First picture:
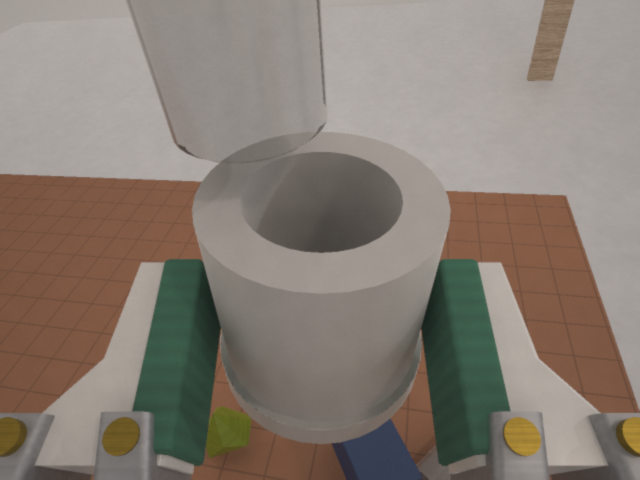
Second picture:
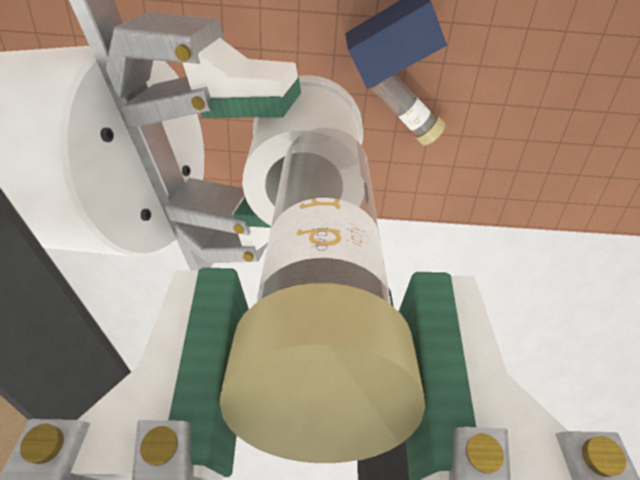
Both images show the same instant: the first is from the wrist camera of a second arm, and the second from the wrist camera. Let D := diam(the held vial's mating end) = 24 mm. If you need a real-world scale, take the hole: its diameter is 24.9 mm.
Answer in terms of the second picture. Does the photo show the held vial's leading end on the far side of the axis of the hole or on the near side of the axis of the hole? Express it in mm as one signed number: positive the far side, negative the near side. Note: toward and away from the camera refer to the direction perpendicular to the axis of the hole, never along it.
-12.2
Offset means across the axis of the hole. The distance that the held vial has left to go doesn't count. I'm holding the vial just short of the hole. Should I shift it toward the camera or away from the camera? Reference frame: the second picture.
I should shift it away from the camera.
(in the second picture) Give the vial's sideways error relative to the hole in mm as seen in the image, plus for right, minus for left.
+6.3 mm
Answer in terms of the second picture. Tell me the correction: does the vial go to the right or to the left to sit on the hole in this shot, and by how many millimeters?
To the left, 6.3 millimeters
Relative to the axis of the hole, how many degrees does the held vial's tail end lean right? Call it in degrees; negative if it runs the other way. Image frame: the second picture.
0
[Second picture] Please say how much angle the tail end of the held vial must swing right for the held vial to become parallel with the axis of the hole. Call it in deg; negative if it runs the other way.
0
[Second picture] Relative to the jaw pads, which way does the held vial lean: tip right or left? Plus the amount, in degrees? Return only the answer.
0°
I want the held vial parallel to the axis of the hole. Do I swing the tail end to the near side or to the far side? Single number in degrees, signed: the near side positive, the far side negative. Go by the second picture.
-4
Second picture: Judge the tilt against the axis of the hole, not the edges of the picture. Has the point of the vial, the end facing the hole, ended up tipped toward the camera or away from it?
Away from it
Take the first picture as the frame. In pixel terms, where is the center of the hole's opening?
[321, 195]
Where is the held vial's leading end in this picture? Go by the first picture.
[251, 125]
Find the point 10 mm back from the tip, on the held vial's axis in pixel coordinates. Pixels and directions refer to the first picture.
[238, 59]
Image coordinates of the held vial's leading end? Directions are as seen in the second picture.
[325, 166]
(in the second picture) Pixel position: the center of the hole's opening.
[304, 187]
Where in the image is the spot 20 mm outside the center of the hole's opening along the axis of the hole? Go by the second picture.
[301, 226]
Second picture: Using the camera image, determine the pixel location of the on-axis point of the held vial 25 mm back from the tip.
[325, 213]
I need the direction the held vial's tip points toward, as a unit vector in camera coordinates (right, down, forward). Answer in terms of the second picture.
[0.02, -0.59, 0.81]
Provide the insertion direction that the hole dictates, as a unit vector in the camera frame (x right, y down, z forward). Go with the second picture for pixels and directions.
[0.01, -0.64, 0.77]
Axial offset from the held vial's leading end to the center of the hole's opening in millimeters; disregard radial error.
7.4 mm
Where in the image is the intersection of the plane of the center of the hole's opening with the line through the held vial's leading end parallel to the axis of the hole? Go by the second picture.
[325, 154]
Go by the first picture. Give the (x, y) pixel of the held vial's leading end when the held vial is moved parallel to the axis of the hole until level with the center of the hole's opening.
[256, 165]
